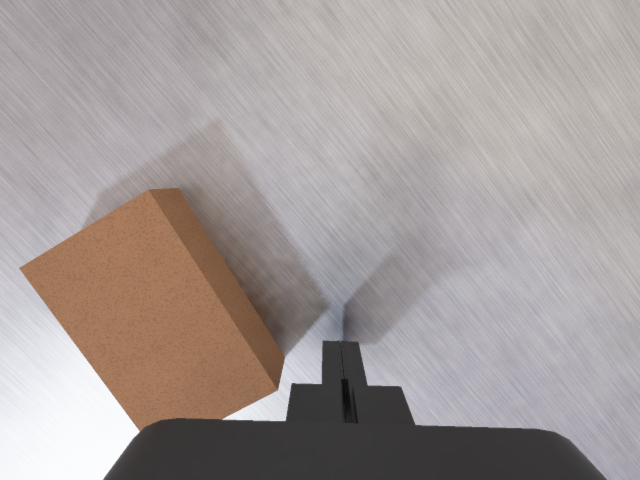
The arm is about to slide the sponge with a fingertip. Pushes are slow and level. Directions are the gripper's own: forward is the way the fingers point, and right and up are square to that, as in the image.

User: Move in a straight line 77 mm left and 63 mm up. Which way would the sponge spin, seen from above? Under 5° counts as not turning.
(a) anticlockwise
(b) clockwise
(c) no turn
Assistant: a
